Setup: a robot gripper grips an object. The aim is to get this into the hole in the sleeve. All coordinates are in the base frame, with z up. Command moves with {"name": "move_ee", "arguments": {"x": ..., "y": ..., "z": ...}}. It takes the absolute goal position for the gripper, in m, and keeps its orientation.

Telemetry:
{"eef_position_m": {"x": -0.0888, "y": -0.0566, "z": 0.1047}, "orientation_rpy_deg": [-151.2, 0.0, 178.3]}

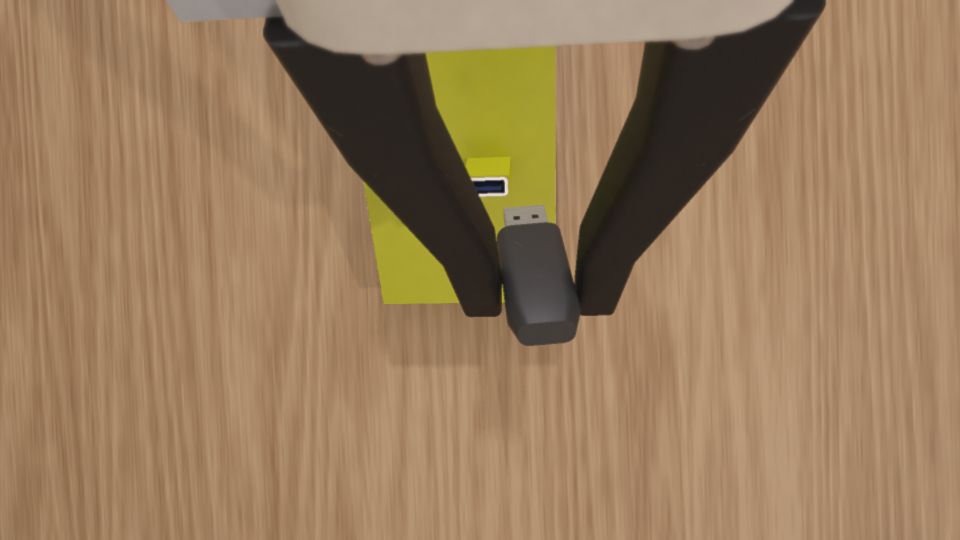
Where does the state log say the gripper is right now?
{"x": -0.0888, "y": -0.0566, "z": 0.1047}
